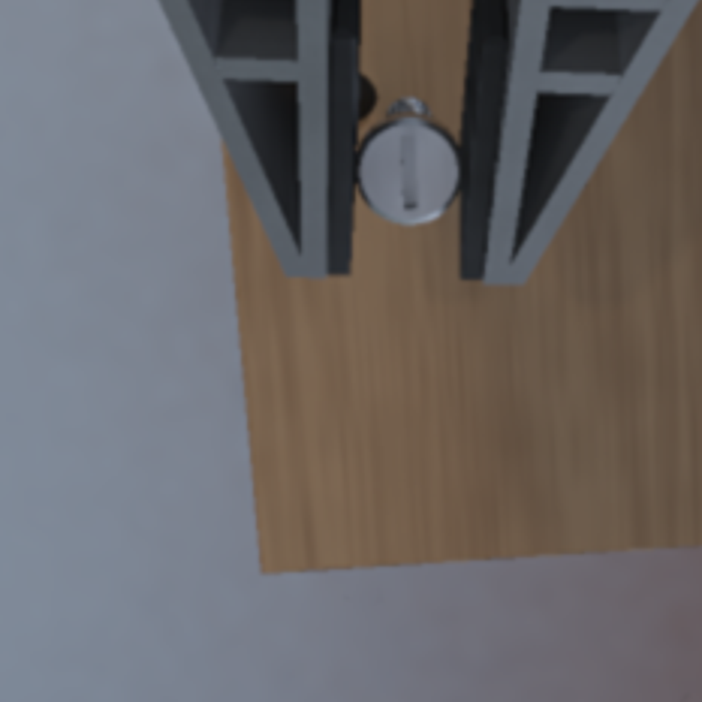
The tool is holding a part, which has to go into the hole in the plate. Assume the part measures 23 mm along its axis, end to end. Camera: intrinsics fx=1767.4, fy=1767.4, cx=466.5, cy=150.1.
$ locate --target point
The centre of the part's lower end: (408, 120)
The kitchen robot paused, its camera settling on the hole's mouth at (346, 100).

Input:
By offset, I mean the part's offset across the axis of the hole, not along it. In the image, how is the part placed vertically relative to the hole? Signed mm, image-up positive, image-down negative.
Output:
-1.2 mm

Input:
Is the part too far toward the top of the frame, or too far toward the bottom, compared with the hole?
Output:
Too far toward the bottom

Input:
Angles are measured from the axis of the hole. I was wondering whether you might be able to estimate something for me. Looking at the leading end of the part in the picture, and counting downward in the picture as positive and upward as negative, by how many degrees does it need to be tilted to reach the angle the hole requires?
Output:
-5.4°

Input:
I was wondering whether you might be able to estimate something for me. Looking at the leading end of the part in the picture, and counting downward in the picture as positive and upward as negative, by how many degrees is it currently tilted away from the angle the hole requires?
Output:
+5.4°

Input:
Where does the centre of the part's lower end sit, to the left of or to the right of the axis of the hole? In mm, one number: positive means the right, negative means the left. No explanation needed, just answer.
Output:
5.2
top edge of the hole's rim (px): (345, 69)
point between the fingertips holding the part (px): (406, 209)
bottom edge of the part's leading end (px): (408, 144)
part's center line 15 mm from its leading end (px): (408, 151)
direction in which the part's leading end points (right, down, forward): [-0.03, -0.17, 0.98]
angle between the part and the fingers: 53.7 deg

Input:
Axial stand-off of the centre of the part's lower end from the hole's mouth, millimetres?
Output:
Unclear when looking along the axis: about 0 to 5 mm. A side view would settle it.
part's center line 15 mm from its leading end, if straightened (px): (409, 169)
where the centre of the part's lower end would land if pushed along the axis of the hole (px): (408, 114)
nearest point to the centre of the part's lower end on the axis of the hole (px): (345, 106)
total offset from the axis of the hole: 5.3 mm
